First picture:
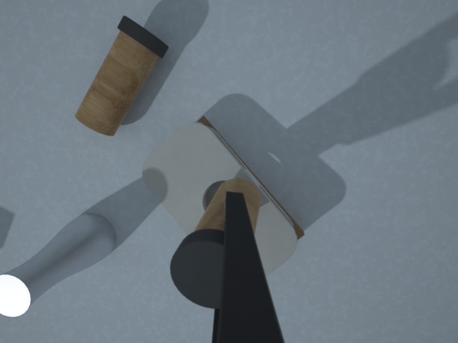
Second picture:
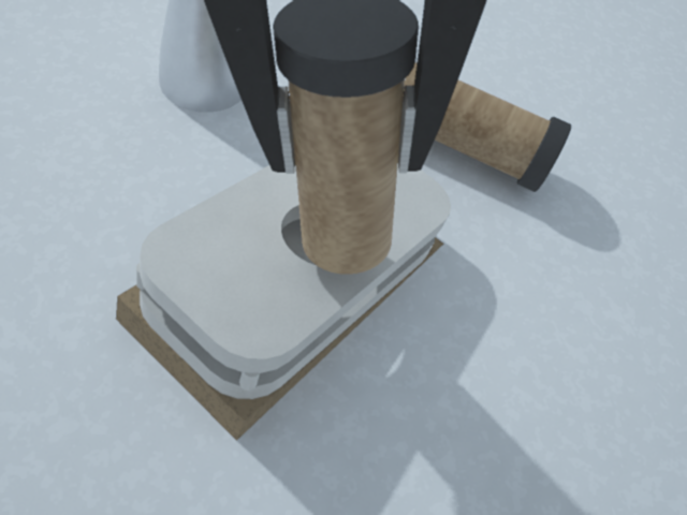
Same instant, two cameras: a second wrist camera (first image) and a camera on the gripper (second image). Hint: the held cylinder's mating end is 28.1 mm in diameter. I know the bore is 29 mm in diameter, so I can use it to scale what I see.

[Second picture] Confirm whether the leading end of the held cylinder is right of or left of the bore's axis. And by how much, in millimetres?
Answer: 7.7 mm right
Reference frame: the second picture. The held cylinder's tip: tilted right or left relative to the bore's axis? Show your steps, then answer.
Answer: Tip at (347, 239)
50 mm back along its center line: (346, 105)
If it were straight, that would be at (396, 110)
The difference has a component of 48.9 px left
At about 3.97 px/mm, that's 48.9 / 3.97 = 12.3 mm
Its tail end leans asin(12.3 / 50) = 14° that way, so its tip points right
Final answer: Right
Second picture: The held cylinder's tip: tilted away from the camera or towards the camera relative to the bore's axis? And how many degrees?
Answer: 4 deg away
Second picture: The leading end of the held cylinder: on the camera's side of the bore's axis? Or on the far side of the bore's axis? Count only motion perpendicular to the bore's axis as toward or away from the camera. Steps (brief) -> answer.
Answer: The second picture: tip at (347, 239), bore at (323, 233)
The first picture: tip at (238, 199), bore at (224, 202)
Let g be the gap along the axis, d the offset away from the second picture's camera, and s the offset to the right in the second picture
s ≈ 7.7 mm
In the second picture it looks 0.5 mm out along the axis: 0.69 g + 0.72 d - 0.02 s = 0.5
In the first picture it looks 5.2 mm across the axis (right is positive): -0.95 d - 0.31 s = 5.2
Solving: g = 9.3 mm, d = -8.0 mm
Final answer: Camera's side
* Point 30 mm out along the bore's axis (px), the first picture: (215, 212)
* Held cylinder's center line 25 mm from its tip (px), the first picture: (230, 218)
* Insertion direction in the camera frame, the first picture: [0.15, -0.08, 0.99]
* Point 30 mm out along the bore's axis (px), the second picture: (346, 167)
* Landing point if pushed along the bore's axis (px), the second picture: (339, 258)
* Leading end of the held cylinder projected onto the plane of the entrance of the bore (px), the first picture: (239, 196)
